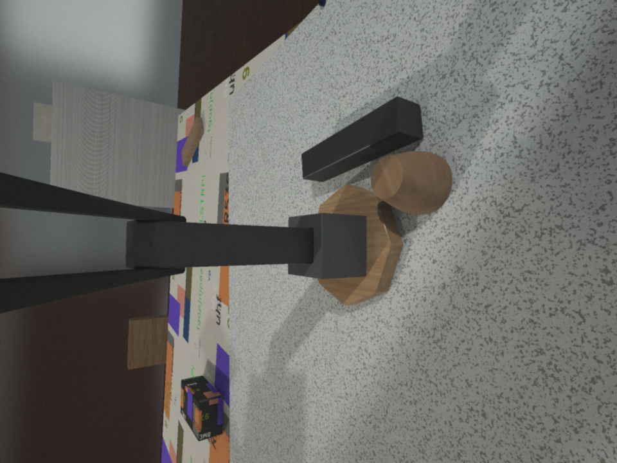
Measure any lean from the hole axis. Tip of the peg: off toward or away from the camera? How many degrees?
Away, 3.9°

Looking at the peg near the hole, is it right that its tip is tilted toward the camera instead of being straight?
No
